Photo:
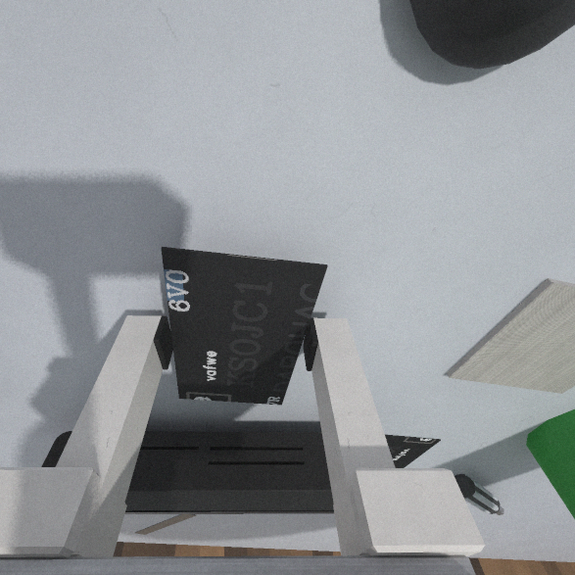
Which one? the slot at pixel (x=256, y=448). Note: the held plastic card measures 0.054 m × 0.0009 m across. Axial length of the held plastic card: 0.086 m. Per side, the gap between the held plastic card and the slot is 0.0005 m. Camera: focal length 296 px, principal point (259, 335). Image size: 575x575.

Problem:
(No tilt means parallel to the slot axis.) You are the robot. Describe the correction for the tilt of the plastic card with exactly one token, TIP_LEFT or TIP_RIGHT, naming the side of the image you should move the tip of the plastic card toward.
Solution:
TIP_RIGHT
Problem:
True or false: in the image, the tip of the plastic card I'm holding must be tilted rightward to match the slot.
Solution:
True
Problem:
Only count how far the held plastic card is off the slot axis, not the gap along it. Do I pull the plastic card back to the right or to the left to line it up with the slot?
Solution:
right
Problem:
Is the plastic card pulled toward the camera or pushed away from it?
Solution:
pushed
